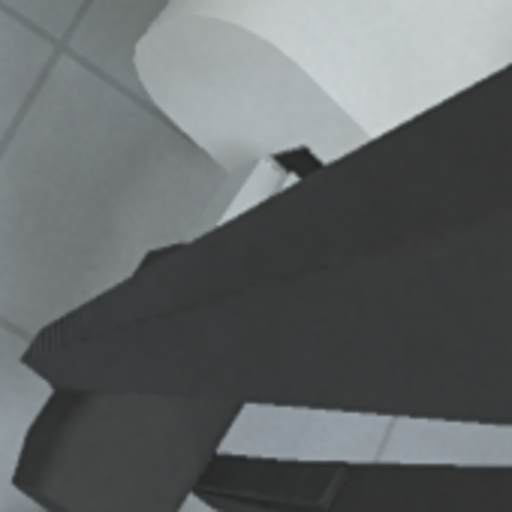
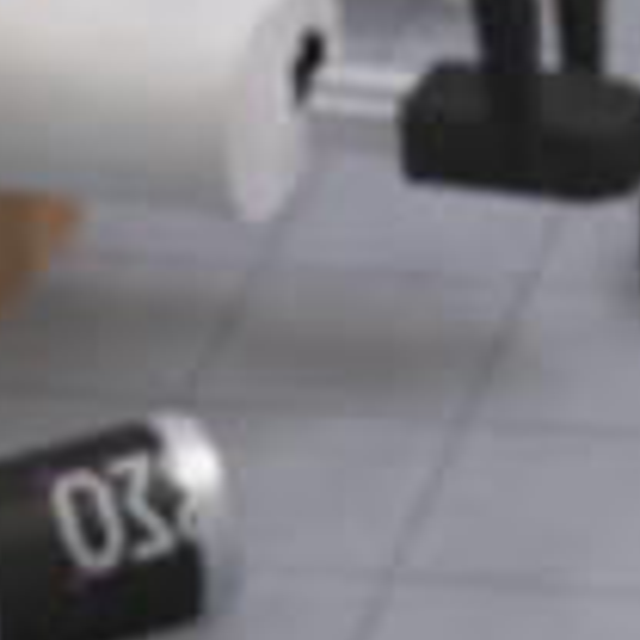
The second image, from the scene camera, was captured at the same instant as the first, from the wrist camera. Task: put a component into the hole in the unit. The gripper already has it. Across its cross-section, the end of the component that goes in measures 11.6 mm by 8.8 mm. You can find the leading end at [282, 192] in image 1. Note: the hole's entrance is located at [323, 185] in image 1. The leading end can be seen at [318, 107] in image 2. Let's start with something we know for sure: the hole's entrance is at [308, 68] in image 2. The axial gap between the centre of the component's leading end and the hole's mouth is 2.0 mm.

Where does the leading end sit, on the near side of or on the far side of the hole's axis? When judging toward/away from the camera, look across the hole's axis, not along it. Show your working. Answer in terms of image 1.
Image 1: leading end at [282, 192], hole at [323, 185]
Image 2: leading end at [318, 107], hole at [308, 68]
Let g be the gap along the axis, d the offset away from image 1's camera, and s the offset to the right in image 1
s ≈ -3.7 mm
In image 1 it looks 3.4 mm out along the axis: 0.88 g + 0.48 d + 0.01 s = 3.4
In image 2 it looks 5.1 mm across the axis (down is positive): 0.64 d - 0.77 s = 5.1
Solving: g = 2.0 mm, d = 3.5 mm
Answer: far side
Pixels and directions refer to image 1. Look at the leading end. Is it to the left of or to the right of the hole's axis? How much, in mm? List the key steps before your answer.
Leading end at [282, 192], hole at [323, 185]
Gap along the axis ≈ 2.0 mm
Pushed straight in, it lands at [289, 180]
Its miss has a component of 30.4 px left
Scale that way ≈ 8.28 px/mm
Offset = 30.4 / 8.28 = 3.7 mm
Answer: 3.7 mm left
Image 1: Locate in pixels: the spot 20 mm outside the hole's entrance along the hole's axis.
[239, 316]
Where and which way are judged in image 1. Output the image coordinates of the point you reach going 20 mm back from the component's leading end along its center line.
[198, 322]
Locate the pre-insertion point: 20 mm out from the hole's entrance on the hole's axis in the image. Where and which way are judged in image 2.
[444, 83]
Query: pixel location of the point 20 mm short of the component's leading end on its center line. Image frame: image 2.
[454, 123]
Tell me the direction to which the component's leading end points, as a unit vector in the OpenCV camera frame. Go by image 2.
[-0.93, -0.06, 0.35]
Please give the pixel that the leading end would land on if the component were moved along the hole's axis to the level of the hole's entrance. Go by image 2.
[305, 106]
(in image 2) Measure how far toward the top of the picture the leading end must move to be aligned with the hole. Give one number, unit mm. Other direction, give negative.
5.1
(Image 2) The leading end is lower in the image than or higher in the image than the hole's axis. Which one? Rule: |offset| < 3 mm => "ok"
lower
